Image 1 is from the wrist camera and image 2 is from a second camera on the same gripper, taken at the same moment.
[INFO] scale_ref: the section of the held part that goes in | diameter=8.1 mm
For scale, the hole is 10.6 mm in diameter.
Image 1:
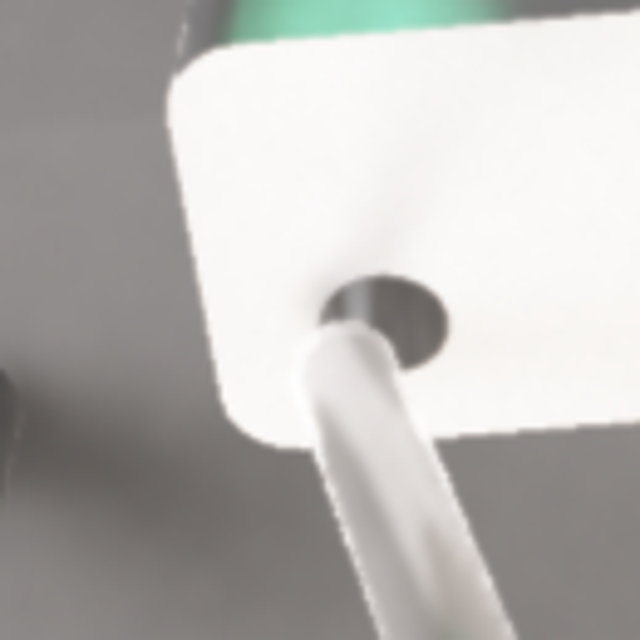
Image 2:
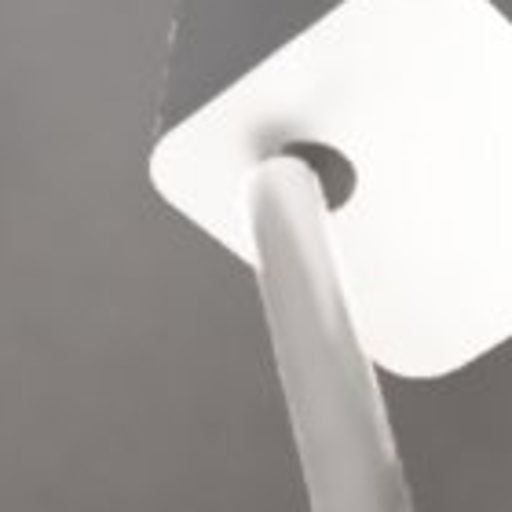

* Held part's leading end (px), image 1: [338, 360]
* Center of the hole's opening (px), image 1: [384, 325]
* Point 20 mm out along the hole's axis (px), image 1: [378, 519]
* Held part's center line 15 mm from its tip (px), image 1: [388, 486]
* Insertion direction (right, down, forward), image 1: [-0.04, -0.48, 0.88]
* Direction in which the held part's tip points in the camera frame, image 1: [-0.32, -0.38, 0.87]
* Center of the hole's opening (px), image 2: [306, 180]
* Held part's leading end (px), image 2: [275, 181]
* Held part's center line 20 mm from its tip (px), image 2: [320, 350]
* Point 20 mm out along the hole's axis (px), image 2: [302, 326]
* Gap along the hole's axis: 2.7 mm
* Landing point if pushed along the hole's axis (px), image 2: [276, 163]
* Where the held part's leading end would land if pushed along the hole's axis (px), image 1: [339, 336]
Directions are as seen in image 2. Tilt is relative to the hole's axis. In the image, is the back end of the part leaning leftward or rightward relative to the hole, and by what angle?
Rightward, 14°
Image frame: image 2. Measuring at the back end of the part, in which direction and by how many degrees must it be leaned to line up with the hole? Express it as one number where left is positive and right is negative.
+14°
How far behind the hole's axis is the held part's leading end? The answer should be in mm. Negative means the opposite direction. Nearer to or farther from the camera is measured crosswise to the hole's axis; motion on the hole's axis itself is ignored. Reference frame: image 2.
-2.0
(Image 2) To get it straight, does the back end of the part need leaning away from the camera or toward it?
Toward the camera
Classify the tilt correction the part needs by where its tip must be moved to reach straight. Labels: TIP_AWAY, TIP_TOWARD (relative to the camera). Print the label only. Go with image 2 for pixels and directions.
TIP_AWAY
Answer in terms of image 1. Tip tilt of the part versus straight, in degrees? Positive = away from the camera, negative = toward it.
+6°
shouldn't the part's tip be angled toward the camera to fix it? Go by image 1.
yes
